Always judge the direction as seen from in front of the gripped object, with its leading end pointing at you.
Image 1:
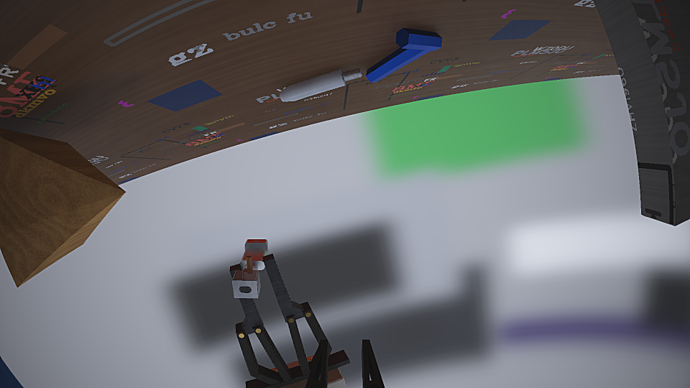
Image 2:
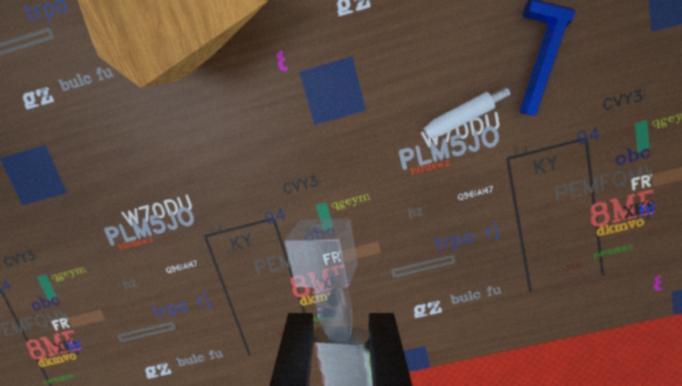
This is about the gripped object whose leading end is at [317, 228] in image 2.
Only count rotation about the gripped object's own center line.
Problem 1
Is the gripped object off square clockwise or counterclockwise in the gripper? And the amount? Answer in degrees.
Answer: 15 degrees clockwise
